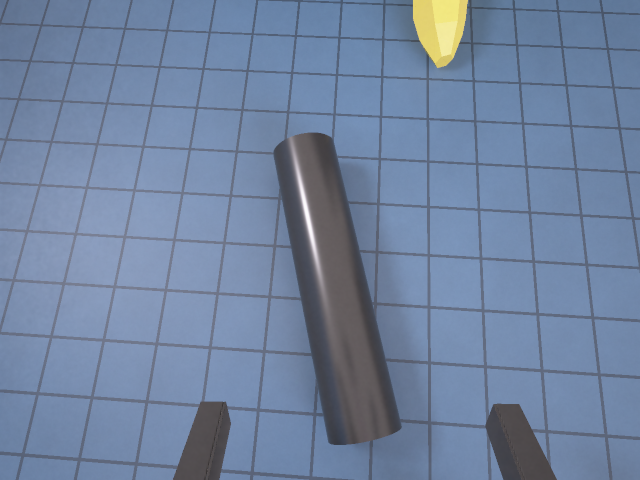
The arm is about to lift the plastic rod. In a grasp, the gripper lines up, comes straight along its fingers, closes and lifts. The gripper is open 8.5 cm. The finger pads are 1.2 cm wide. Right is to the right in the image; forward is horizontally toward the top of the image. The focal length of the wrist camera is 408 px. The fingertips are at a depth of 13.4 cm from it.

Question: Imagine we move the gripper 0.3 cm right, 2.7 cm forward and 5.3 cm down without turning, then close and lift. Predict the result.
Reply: It's held firmly, and lifts cleanly.

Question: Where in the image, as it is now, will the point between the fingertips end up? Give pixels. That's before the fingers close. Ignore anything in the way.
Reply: (355, 336)
